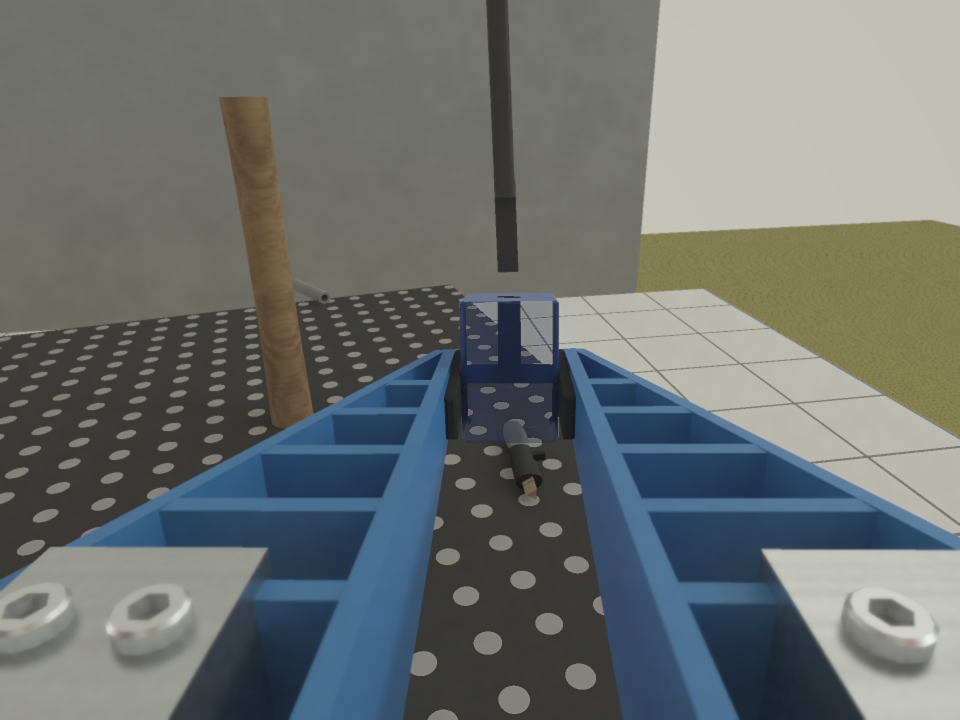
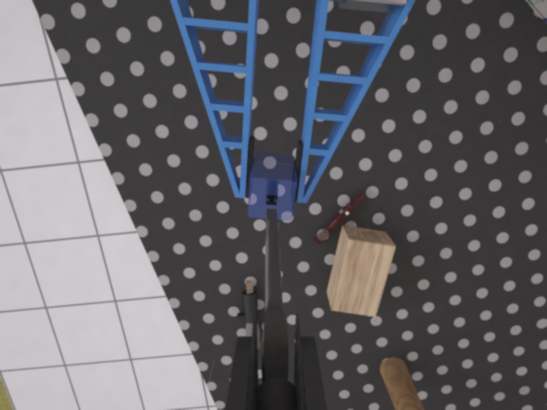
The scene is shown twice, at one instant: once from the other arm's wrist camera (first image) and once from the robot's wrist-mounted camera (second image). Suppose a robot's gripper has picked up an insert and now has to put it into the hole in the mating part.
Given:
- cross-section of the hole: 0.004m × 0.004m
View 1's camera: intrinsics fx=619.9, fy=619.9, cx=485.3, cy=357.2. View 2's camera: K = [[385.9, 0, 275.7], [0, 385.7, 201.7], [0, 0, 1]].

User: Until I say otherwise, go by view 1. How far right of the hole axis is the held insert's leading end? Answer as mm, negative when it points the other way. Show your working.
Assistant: Tip at (508, 271), hole at (508, 297)
Gap along the axis ≈ 4.2 mm
Pushed straight in, it lands at (508, 295)
Its miss has a component of 0.5 px left
Scale that way ≈ 5.7 px/mm
Offset = 0.5 / 5.7 = 0.1 mm
=> -0.1

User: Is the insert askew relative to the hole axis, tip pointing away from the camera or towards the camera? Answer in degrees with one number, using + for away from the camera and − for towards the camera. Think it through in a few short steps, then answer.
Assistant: Tip at (508, 271)
30 mm back along its center line: (500, 91)
If it were straight, that would be at (506, 91)
The difference has a component of 0.0 px towards the camera
At about 1.42 px/mm, that's 0.0 / 1.42 = 0.0 mm
Its rear end leans asin(0.0 / 30) = 0° that way
=> 0

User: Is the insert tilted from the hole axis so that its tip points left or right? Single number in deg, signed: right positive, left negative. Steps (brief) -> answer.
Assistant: Tip at (508, 271)
30 mm back along its center line: (500, 91)
If it were straight, that would be at (506, 91)
The difference has a component of 5.8 px left
At about 5.97 px/mm, that's 5.8 / 5.97 = 1.0 mm
Its rear end leans asin(1.0 / 30) = 2° that way, so its tip points right
=> 2

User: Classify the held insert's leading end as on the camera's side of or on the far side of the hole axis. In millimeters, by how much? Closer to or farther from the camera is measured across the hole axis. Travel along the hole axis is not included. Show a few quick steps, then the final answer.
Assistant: View 1: tip at (508, 271), hole at (508, 297)
View 2: tip at (271, 212), hole at (271, 200)
Let g be the gap along the axis, d the offset away from view 1's camera, and s the offset to the right in view 1
s ≈ -0.1 mm
In view 1 it looks 4.4 mm out along the axis: 1.0 g + 0.09 d = 4.4
In view 2 it looks 4.4 mm out along the axis: 0.49 g + 0.87 d - 0.04 s = 4.4
Solving: g = 4.2 mm, d = 2.7 mm
=> far side, 2.7 mm
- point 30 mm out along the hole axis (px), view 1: (507, 114)
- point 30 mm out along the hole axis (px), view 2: (269, 251)
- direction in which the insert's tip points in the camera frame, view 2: [-0.02, -0.50, 0.87]
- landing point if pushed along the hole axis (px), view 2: (271, 206)
